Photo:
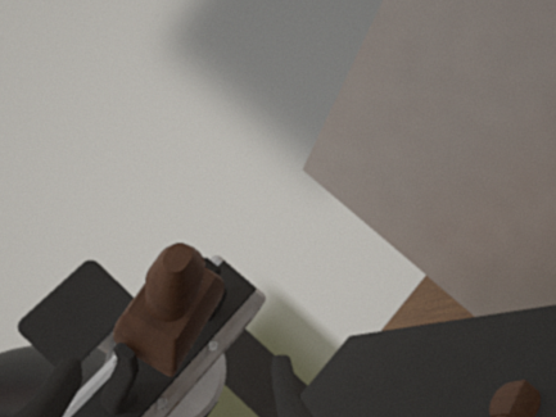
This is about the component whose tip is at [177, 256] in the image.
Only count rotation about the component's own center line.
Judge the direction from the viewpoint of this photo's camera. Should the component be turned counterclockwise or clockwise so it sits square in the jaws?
Clockwise

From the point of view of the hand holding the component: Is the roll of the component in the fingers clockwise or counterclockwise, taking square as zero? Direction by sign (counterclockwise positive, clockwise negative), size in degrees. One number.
-12

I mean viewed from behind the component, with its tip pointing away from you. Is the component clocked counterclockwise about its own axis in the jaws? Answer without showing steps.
No

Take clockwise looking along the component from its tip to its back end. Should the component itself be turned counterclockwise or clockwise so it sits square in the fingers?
Clockwise
